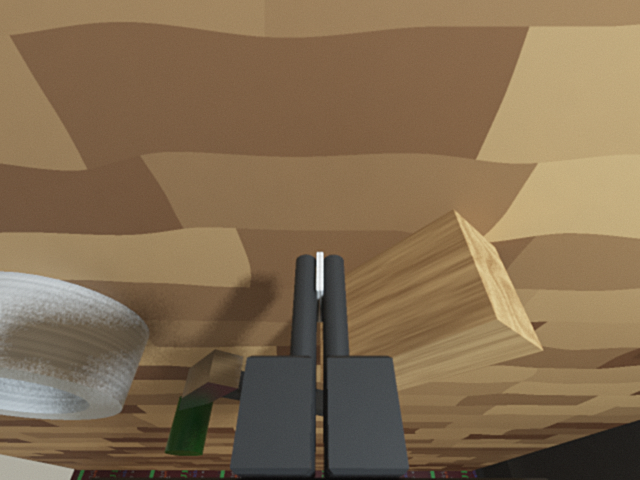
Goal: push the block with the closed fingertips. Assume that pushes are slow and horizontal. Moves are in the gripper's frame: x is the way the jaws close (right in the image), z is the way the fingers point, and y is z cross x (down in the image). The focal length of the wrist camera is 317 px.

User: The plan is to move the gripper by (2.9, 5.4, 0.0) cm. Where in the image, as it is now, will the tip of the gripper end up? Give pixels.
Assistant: (377, 333)

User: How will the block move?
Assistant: It slides, and turns counterclockwise by about 40° (seen from above).

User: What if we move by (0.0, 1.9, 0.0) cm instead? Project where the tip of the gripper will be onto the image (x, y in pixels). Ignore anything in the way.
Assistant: (319, 297)
